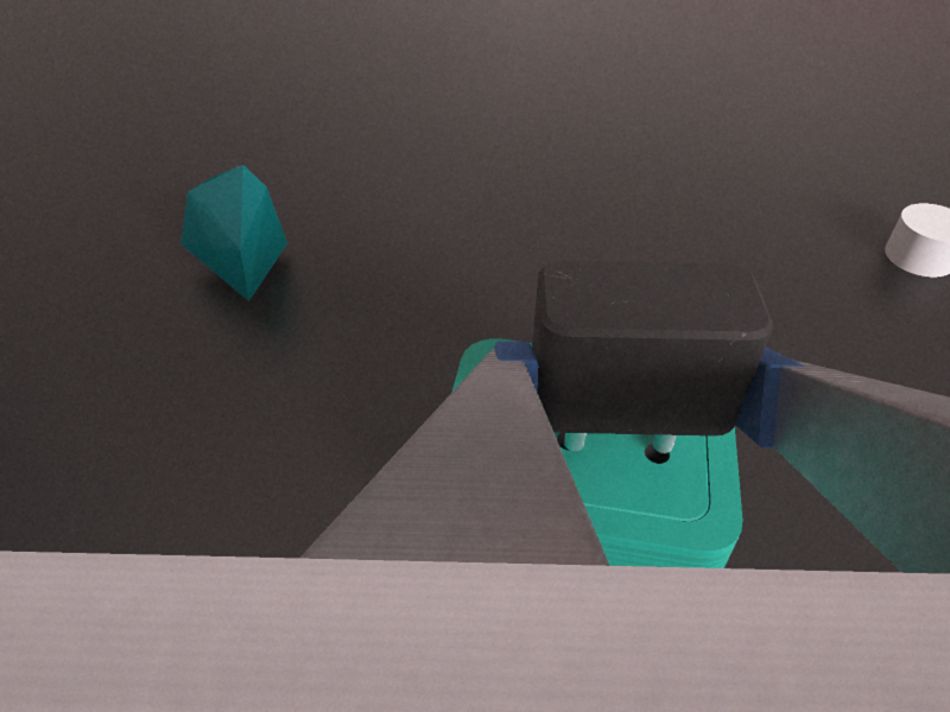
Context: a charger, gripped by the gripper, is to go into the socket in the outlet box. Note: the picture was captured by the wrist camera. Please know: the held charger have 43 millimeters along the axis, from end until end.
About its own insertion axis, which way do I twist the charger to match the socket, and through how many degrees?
Clockwise, through 9 degrees.
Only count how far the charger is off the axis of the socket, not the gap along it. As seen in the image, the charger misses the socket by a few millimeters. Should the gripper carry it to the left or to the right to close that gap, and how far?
To the left, 1.0 mm
